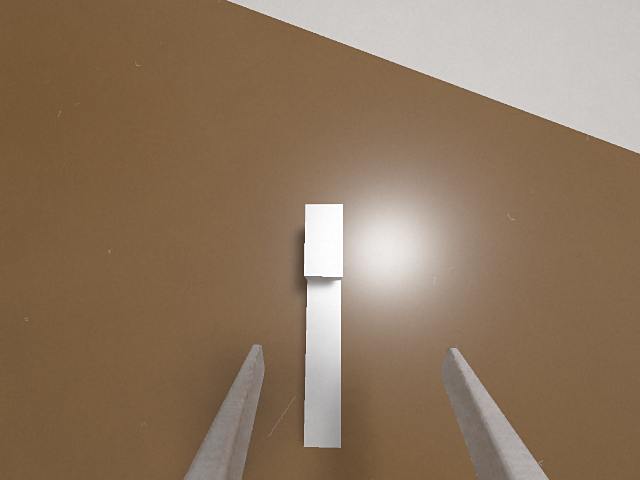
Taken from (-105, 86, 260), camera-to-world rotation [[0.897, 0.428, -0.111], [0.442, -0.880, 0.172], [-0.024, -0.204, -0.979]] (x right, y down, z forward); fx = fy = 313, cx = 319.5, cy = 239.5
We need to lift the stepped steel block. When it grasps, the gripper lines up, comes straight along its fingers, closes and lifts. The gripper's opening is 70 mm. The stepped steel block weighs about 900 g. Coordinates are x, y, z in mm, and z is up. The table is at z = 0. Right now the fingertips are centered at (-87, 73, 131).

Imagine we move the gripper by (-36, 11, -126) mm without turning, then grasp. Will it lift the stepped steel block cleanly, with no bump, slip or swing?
Yes

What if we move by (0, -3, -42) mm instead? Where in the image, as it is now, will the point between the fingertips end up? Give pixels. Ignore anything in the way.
(343, 350)

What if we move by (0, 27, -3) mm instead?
(380, 295)
